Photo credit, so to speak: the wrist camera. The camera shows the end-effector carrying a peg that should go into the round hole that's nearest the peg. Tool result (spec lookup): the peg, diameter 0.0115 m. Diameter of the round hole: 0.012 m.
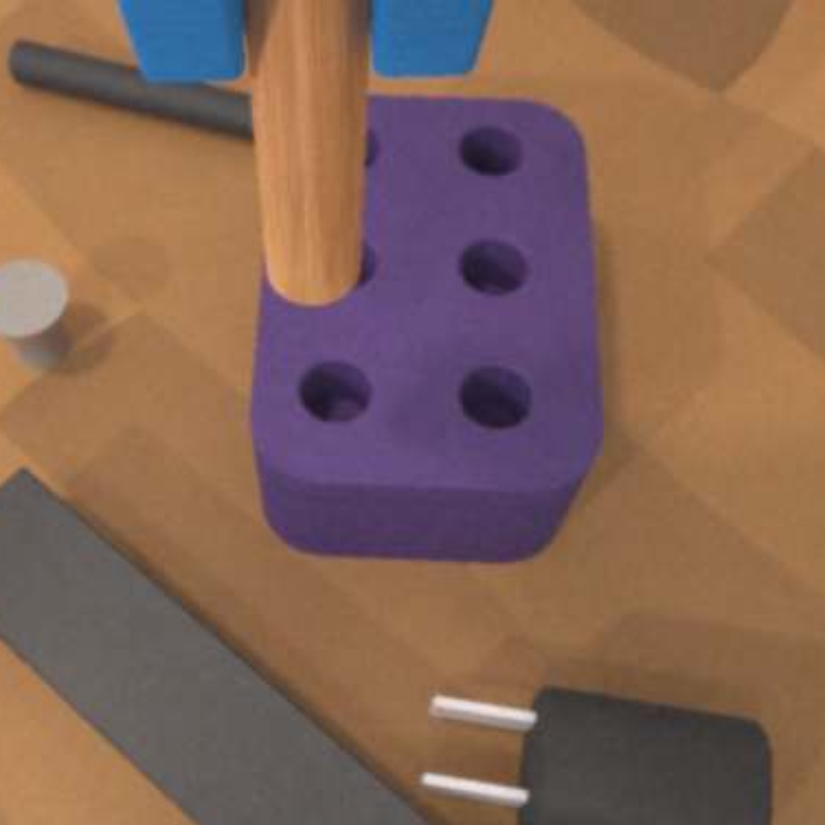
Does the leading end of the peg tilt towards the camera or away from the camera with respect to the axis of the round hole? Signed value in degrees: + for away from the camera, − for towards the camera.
0

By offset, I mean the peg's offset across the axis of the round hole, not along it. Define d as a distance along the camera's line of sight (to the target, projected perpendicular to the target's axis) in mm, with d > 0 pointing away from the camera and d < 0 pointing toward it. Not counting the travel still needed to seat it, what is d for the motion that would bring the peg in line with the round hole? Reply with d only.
8.4

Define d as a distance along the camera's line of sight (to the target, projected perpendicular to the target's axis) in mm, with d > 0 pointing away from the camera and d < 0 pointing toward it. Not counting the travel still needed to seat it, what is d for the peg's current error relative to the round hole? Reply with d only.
-8.4

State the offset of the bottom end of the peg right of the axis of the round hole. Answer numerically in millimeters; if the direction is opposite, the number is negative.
-3.2

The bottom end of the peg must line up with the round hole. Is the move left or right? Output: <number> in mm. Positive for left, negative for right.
-3.2
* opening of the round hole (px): (336, 389)
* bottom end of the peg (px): (313, 266)
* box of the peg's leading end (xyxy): [266, 229, 359, 305]
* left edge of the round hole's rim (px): (300, 389)
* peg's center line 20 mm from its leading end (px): (310, 136)
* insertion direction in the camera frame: [0.01, 0.36, 0.93]
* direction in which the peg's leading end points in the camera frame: [0.01, 0.36, 0.93]
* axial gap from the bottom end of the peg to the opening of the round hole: 40.1 mm
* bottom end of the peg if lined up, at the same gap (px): (338, 211)
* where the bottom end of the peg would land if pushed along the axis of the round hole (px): (317, 434)
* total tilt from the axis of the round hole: 0 degrees
